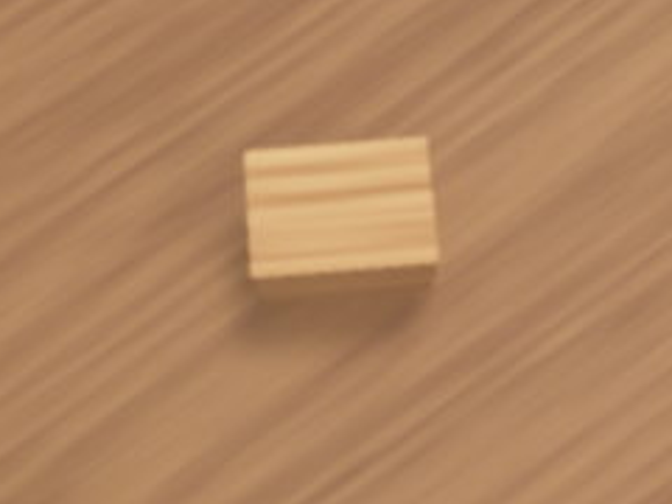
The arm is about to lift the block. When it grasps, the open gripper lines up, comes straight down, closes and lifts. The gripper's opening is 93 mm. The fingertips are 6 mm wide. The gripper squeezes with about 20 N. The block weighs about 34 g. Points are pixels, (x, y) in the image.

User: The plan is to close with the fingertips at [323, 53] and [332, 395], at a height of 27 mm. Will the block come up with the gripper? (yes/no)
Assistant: yes
